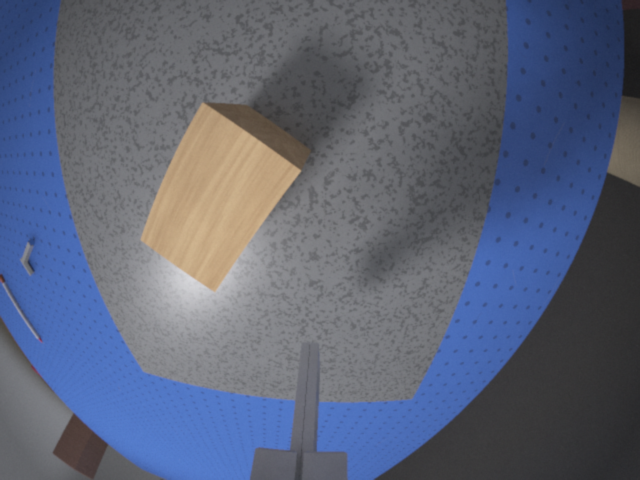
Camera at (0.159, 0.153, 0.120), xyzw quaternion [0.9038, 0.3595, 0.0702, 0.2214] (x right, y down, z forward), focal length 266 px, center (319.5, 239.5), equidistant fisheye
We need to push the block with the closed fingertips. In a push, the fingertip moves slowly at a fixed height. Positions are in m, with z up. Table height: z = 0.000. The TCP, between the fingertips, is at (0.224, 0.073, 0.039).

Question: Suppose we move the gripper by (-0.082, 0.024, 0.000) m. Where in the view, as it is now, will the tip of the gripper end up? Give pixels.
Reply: (189, 211)

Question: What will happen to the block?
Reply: It slides, and turns clockwise by about 40° (seen from above).

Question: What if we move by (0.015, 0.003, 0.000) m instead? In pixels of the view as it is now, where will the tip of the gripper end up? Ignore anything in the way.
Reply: (337, 365)

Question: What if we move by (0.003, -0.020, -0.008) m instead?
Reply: (292, 361)

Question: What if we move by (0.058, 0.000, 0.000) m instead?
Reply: (384, 394)
